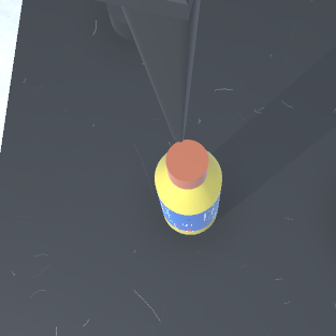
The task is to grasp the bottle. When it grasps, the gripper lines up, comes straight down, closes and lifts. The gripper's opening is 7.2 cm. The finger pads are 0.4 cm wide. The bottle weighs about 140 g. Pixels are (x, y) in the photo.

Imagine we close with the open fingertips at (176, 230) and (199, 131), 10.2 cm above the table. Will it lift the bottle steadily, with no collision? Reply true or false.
true
